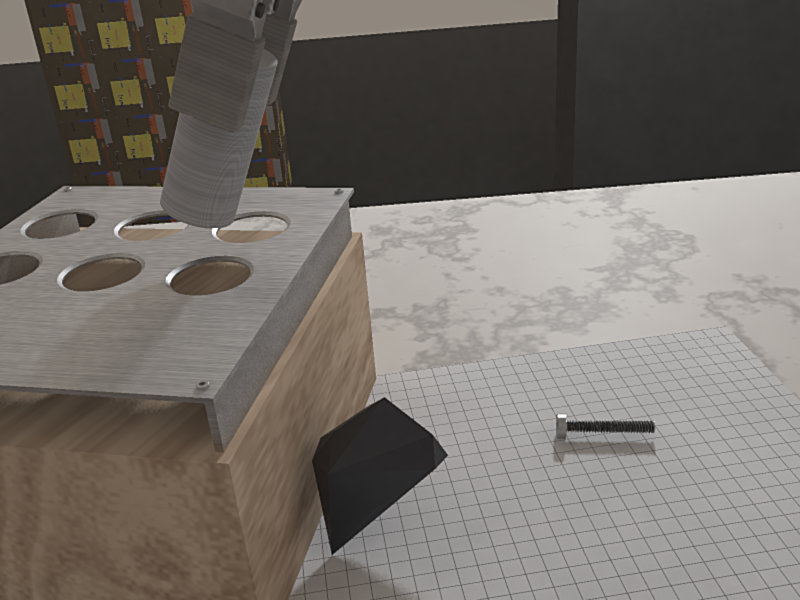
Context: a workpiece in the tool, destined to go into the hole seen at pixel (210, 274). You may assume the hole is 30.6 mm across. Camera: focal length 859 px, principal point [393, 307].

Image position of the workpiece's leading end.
[197, 209]

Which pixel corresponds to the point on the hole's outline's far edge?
[207, 258]

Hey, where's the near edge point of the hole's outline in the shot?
[213, 291]

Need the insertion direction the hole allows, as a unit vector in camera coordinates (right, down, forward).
[0.07, 0.88, 0.48]

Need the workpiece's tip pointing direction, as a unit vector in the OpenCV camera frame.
[-0.33, 0.81, 0.48]

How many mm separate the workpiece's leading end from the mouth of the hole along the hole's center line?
20 mm

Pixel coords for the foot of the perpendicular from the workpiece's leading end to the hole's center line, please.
[200, 226]

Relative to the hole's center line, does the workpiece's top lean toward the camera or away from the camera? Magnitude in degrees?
8° toward

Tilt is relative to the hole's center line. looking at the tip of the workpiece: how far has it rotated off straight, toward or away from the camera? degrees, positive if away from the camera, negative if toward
+8°

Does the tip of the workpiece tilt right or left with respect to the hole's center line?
Left

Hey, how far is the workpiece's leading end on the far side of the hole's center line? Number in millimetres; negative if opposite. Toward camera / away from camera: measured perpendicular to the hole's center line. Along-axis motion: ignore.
+18

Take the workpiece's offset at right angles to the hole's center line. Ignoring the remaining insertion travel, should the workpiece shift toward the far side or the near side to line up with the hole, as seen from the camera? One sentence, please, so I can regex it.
It should shift toward the near side.
